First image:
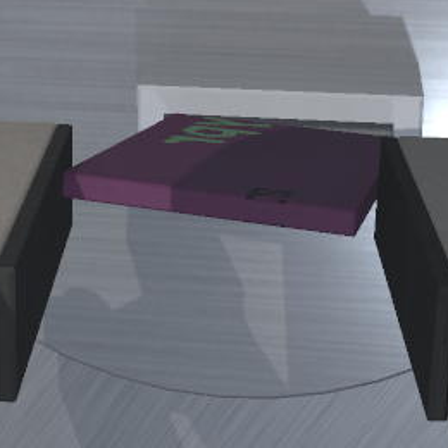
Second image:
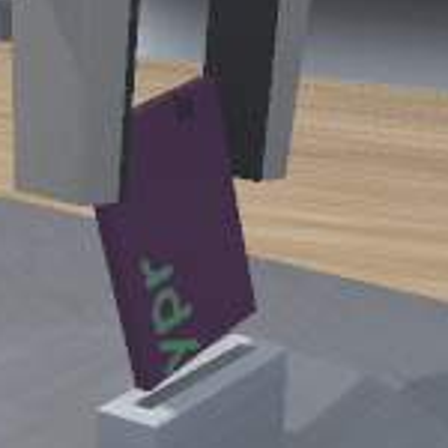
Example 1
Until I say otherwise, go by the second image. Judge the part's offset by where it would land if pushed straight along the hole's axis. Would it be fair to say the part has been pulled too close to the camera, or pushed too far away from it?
pushed

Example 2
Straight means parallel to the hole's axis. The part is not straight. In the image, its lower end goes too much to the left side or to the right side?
right

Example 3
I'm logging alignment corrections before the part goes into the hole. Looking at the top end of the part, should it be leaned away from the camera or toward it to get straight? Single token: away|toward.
away

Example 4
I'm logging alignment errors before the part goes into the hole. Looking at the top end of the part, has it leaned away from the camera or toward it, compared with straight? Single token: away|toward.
toward

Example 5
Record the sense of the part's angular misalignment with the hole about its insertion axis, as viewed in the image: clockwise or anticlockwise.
clockwise
